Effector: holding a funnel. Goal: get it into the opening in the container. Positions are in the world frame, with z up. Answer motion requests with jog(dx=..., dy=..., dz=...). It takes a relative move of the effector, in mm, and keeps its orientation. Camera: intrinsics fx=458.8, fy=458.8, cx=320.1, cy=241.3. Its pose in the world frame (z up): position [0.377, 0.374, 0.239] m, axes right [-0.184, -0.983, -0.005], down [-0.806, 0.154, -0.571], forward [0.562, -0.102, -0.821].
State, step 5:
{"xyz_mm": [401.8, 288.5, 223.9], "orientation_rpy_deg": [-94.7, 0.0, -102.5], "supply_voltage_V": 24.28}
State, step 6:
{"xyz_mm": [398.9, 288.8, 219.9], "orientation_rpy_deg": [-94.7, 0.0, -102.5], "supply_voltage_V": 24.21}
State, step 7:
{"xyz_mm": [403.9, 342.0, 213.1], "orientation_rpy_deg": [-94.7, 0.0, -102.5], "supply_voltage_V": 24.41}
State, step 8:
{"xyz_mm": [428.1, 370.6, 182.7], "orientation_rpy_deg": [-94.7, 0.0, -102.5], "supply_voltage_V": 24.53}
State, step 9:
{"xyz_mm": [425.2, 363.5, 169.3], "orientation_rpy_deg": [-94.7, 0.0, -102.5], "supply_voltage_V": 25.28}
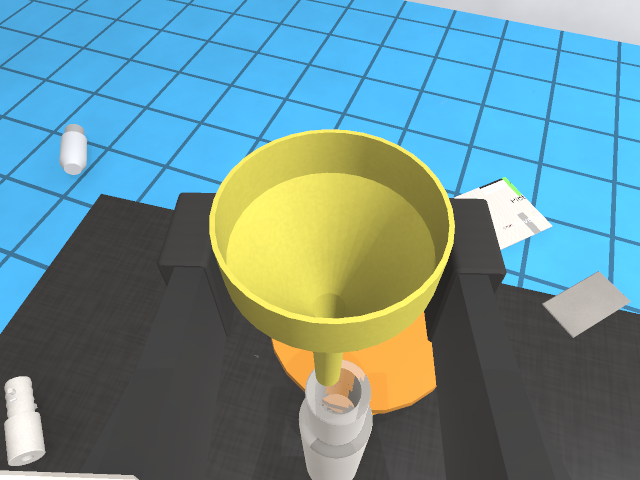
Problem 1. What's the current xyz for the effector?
[425.2, 363.5, 169.3]

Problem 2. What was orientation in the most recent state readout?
[-94.7, 0.0, -102.5]

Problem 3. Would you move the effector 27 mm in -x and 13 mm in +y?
jog(dx=-27.0, dy=13.0, dz=0.0)

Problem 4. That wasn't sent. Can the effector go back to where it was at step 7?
jog(dx=-21.3, dy=-21.5, dz=43.8)

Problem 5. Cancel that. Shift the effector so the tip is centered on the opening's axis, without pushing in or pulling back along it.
jog(dx=0.4, dy=-3.6, dz=0.0)
